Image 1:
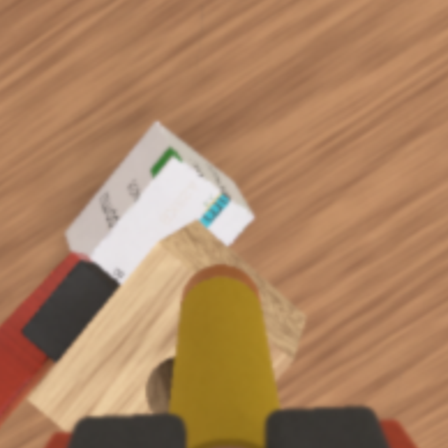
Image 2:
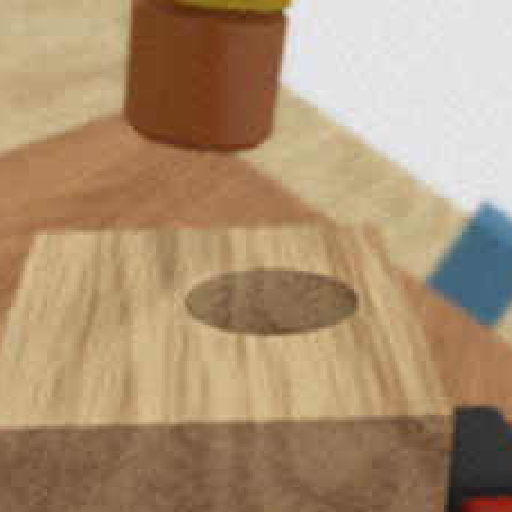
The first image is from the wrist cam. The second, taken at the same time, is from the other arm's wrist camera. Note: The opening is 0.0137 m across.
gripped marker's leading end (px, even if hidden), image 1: x=220, y=303
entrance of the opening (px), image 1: x=183, y=393
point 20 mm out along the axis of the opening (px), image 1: x=165, y=420
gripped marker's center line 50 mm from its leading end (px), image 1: x=223, y=390
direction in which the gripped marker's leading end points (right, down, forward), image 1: [-0.01, -0.39, 0.92]
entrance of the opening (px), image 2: x=271, y=300
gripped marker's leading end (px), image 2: x=197, y=135
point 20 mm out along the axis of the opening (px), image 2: x=272, y=24
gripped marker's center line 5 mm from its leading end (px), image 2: x=203, y=75
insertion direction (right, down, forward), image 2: [0.03, 0.83, 0.56]
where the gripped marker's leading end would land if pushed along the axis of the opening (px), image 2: x=200, y=226
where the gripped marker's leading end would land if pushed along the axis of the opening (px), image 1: x=226, y=296
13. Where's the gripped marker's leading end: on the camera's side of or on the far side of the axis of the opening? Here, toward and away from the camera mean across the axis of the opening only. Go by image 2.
far side
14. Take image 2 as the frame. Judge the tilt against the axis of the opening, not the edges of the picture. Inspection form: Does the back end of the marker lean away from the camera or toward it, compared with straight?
The back end leans 2° away from the camera.
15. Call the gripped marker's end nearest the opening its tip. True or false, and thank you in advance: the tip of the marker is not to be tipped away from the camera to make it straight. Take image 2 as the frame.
False
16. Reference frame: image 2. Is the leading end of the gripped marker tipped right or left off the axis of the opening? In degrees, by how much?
left, 8 deg
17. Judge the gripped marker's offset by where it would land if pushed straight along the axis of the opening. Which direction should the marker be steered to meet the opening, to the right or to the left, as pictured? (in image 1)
It should be steered to the left.
